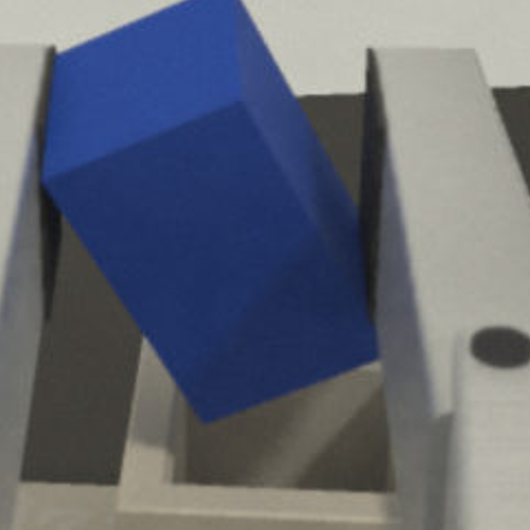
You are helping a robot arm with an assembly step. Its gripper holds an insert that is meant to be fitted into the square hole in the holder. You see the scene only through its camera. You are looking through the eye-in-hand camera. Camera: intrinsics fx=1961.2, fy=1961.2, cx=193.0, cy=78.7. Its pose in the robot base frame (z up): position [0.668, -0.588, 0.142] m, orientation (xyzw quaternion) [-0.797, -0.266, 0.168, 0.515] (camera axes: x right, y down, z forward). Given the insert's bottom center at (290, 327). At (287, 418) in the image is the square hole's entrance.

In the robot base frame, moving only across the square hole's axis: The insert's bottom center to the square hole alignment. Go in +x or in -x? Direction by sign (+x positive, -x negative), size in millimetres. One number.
0.0

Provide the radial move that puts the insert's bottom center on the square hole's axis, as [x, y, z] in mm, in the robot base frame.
[0.0, -0.1, 0.0]

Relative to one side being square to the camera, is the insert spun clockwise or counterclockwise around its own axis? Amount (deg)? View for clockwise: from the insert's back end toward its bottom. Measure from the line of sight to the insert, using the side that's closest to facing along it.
17° clockwise

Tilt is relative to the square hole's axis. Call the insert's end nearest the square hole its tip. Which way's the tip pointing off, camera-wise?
Away from the camera.

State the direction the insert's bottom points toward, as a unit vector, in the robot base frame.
[0.26, 0.39, -0.88]

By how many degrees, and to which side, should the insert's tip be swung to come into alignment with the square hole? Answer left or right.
25 degrees, left

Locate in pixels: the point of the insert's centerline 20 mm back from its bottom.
(202, 182)

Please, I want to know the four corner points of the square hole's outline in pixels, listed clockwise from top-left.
(186, 355), (393, 363), (400, 488), (171, 478)

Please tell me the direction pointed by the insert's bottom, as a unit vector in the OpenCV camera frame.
[0.43, 0.74, 0.51]

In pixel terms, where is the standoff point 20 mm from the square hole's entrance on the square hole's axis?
(292, 244)

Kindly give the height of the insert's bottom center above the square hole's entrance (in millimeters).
10.6

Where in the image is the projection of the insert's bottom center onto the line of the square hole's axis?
(290, 328)

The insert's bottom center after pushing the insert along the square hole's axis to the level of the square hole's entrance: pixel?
(287, 418)
